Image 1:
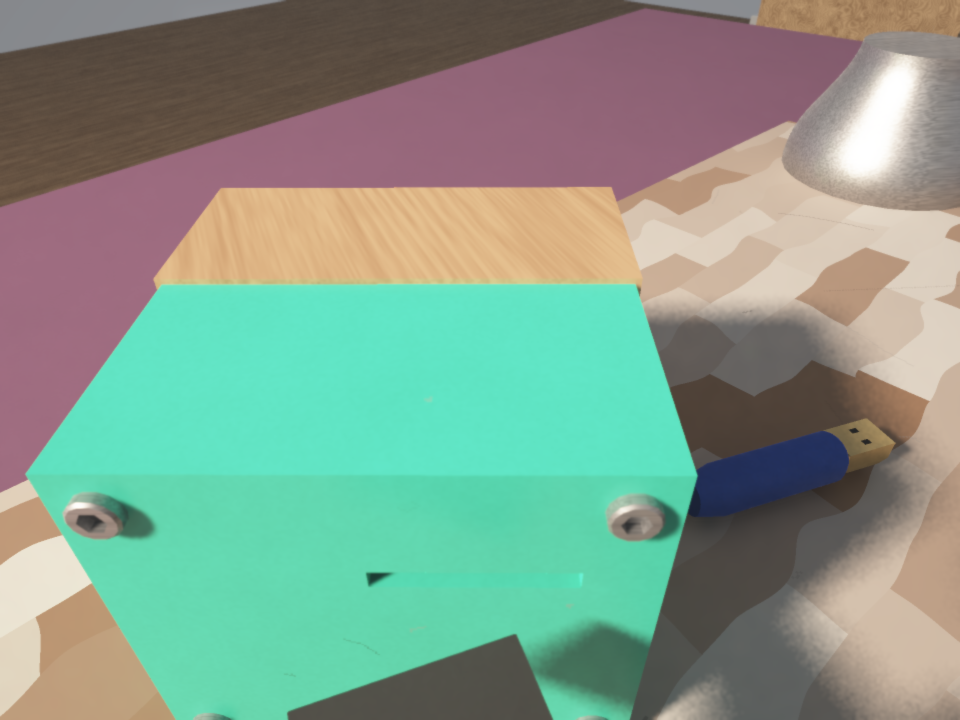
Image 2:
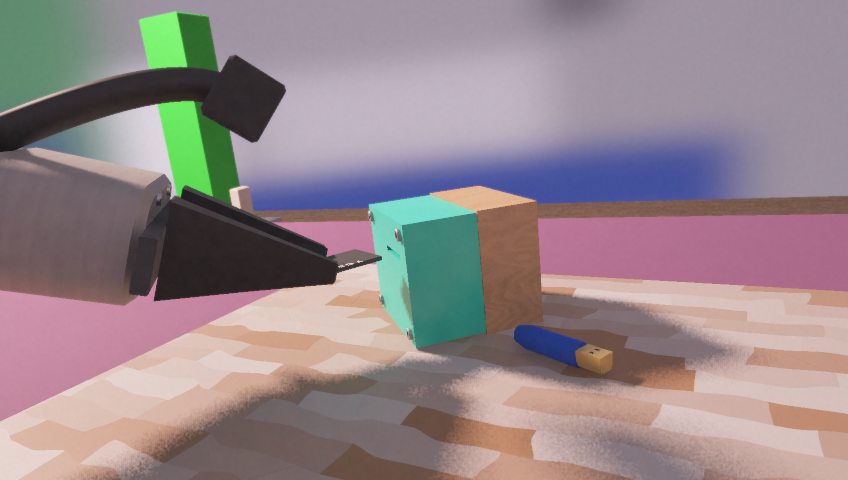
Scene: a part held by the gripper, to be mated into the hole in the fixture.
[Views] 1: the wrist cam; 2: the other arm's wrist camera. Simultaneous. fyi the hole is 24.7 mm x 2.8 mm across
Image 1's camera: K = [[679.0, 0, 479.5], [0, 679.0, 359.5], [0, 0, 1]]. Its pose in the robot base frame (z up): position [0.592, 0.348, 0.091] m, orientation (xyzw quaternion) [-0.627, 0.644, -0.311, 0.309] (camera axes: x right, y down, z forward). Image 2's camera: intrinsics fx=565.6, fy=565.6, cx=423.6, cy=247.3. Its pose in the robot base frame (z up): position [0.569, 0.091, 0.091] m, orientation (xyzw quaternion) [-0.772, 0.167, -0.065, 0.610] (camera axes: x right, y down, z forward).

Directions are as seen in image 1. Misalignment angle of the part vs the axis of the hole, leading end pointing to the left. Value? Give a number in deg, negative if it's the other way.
20

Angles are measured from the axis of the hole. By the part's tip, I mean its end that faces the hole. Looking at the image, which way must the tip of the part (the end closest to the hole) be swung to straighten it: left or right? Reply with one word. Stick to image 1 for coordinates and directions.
right

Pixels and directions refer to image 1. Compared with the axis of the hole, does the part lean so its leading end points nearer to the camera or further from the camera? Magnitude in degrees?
further, 2°

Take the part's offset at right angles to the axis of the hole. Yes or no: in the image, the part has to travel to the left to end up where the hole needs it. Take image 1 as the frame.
No

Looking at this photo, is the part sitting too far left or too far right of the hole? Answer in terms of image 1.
It's sitting too far left.

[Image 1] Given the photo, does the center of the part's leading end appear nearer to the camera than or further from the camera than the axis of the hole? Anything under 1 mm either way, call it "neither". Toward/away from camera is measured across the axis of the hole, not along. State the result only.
neither
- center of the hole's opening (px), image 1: (474, 580)
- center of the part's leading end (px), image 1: (407, 674)
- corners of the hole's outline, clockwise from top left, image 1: (365, 572), (583, 573), (580, 587), (368, 587)
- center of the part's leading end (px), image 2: (368, 254)
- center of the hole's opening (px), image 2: (393, 252)
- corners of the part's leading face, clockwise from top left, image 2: (355, 248), (381, 255), (382, 260), (356, 252)
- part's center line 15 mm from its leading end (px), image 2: (342, 261)
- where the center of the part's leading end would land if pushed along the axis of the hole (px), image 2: (390, 250)
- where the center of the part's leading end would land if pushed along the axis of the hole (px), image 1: (416, 581)
